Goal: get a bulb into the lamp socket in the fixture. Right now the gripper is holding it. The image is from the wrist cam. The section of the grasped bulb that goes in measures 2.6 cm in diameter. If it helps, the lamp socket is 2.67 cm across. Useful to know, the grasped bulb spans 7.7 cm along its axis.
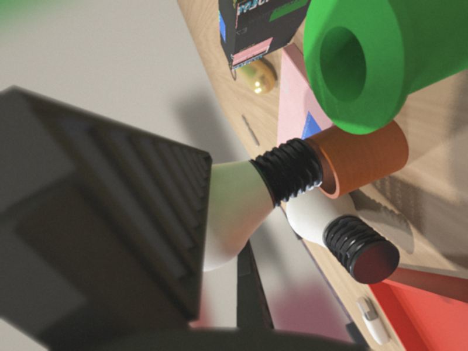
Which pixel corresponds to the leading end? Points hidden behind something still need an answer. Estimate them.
(306, 161)

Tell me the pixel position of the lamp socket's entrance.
(318, 168)

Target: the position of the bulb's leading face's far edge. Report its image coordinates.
(297, 165)

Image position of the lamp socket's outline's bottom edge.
(331, 194)

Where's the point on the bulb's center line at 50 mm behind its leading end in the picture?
(211, 210)

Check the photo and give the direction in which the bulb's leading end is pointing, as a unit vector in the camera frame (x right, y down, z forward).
[0.89, -0.45, 0.12]

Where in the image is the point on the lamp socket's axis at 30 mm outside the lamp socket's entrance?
(259, 194)

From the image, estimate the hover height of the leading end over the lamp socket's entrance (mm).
3.1 mm

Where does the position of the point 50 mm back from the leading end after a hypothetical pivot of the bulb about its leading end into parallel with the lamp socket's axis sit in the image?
(210, 203)

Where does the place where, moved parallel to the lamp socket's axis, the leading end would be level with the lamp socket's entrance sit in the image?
(312, 158)

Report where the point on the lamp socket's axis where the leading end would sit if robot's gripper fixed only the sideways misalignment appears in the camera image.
(312, 171)

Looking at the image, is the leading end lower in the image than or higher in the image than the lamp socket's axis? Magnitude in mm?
Higher, 5.5 mm

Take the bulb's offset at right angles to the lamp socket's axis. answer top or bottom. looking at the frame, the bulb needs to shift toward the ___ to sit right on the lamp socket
bottom

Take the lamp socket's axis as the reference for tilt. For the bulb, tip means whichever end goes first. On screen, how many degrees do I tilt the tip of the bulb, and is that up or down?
3°, down

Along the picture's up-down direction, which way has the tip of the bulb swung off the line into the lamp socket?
Upward

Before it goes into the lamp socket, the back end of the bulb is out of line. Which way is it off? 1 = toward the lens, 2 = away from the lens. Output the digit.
1

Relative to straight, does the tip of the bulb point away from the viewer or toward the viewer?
away

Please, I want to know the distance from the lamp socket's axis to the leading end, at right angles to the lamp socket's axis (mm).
5.7 mm
